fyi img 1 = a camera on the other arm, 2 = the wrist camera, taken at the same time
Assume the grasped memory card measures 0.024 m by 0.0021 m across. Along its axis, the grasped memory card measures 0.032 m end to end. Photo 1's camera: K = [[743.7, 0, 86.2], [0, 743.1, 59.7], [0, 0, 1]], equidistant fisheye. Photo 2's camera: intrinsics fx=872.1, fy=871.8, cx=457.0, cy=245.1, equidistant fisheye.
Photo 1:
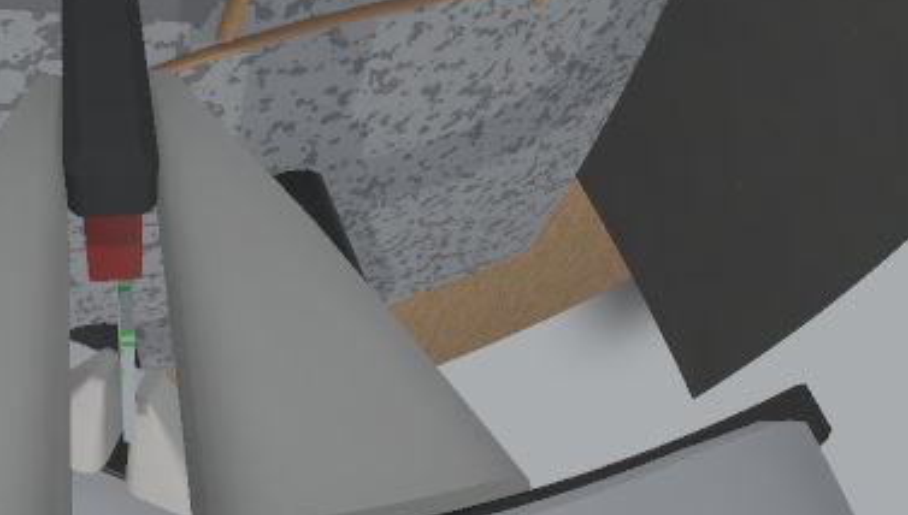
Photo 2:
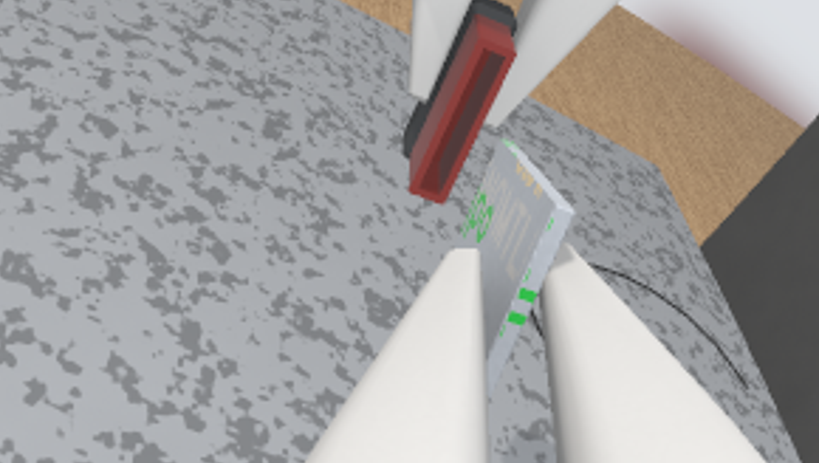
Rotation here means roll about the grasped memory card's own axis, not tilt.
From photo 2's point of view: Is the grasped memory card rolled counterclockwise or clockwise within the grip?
clockwise
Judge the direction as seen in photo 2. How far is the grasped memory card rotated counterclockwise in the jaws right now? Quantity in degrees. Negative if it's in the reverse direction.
-27
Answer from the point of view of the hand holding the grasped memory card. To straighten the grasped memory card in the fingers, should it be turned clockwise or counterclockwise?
counterclockwise
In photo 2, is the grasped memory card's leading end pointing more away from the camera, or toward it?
away
